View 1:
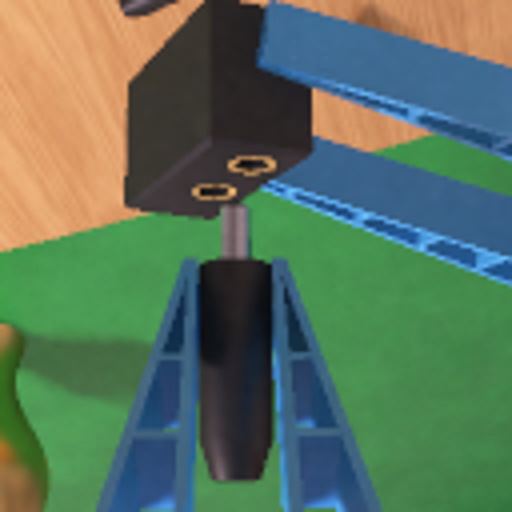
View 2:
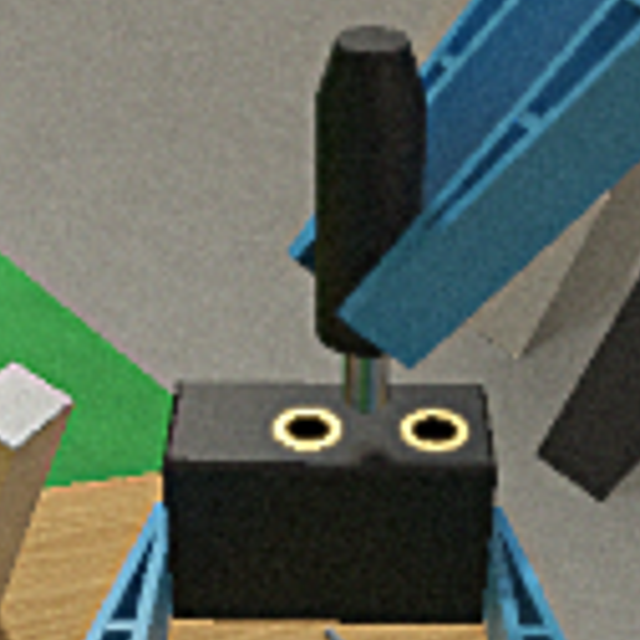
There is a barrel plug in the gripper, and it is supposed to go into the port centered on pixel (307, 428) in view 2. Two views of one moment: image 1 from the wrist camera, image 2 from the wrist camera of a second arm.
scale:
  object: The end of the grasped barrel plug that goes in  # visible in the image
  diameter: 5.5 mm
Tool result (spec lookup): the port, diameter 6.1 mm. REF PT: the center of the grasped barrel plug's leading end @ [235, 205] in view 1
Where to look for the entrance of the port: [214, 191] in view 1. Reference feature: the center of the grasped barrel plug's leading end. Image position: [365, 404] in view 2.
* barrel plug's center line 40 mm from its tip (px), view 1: [235, 434]
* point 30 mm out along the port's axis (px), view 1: [215, 355]
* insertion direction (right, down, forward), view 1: [-0.02, -0.90, 0.43]
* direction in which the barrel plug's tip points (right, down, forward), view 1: [-0.01, -0.90, 0.43]
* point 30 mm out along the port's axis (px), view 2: [308, 217]
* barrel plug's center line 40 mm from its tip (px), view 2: [371, 104]
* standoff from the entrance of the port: 4.5 mm
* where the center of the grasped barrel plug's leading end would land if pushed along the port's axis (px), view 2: [364, 433]
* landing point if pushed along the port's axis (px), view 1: [234, 181]

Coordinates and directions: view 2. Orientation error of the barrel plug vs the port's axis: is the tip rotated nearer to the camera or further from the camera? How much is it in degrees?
0°

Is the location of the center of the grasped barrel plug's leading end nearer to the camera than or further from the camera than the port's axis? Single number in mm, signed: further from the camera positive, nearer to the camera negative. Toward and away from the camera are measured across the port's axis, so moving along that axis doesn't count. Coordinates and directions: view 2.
-0.8

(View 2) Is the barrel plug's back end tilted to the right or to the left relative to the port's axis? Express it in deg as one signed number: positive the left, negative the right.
0

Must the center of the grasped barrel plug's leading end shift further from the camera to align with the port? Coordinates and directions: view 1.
yes

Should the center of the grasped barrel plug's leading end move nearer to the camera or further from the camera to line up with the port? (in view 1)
further
